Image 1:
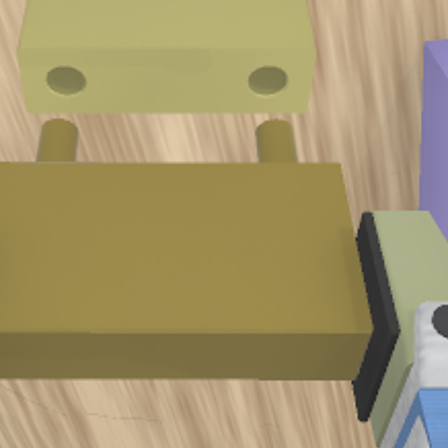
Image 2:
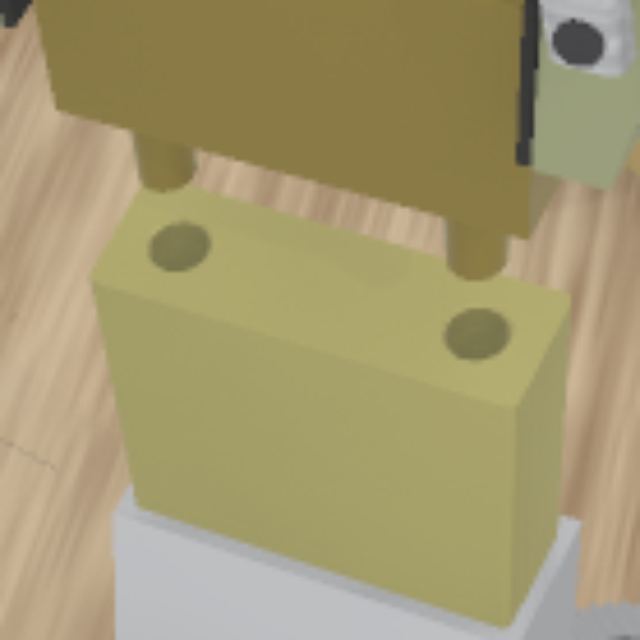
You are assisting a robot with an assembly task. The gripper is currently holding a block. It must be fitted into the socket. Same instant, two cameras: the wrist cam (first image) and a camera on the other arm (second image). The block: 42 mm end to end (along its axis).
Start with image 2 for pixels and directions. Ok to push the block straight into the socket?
Yes. It's lined up and straight, so slide it straight in.

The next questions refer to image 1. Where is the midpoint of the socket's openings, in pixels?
(166, 82)

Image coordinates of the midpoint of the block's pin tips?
(167, 130)

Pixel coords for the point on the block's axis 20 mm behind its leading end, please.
(166, 224)

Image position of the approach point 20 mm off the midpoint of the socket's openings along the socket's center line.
(166, 165)

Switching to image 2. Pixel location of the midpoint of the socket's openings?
(324, 287)

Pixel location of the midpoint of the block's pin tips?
(319, 214)

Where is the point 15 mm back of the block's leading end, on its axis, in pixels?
(311, 111)

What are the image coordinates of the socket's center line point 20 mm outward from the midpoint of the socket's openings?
(315, 158)

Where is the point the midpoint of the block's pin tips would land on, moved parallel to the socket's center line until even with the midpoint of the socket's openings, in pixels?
(324, 288)

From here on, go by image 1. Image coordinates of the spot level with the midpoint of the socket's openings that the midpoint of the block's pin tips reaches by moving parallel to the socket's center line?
(167, 82)
